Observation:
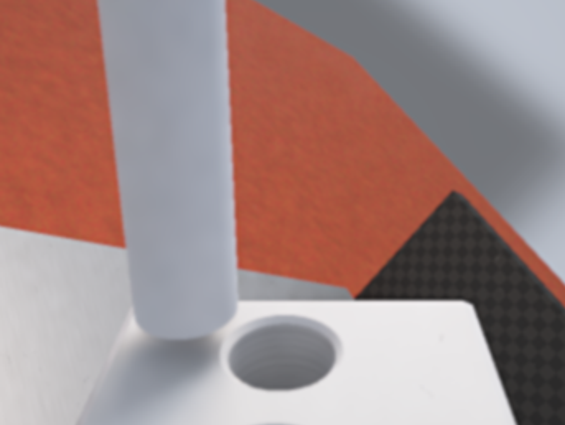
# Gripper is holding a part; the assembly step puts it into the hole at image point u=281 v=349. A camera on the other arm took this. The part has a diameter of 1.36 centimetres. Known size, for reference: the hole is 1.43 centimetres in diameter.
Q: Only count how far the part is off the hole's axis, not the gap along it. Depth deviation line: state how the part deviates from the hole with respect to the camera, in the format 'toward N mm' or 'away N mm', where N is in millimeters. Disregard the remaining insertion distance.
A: away 4.5 mm
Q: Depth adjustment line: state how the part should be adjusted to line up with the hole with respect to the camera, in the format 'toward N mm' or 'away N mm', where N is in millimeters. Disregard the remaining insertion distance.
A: toward 4.5 mm
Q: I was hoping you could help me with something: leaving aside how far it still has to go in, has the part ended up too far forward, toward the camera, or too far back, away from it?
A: back
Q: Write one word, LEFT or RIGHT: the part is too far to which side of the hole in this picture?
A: LEFT
